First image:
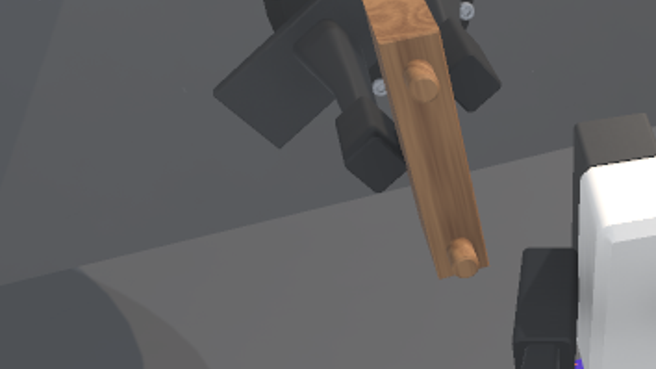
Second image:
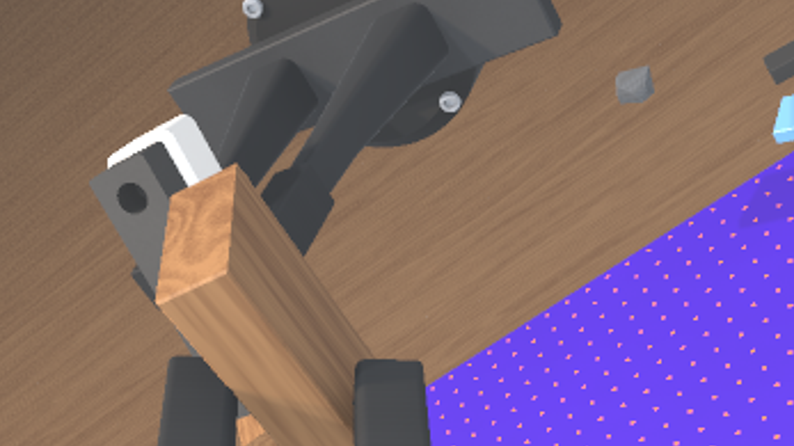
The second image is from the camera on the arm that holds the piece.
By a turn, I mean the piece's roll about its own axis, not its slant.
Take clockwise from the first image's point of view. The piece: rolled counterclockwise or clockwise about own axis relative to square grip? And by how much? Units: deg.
Clockwise, 31 degrees

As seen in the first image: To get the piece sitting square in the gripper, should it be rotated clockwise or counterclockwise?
Counterclockwise

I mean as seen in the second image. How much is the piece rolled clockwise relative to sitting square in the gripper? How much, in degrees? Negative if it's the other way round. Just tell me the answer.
-31

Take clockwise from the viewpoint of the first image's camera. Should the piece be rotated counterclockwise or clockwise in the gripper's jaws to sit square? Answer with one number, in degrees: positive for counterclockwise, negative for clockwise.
31
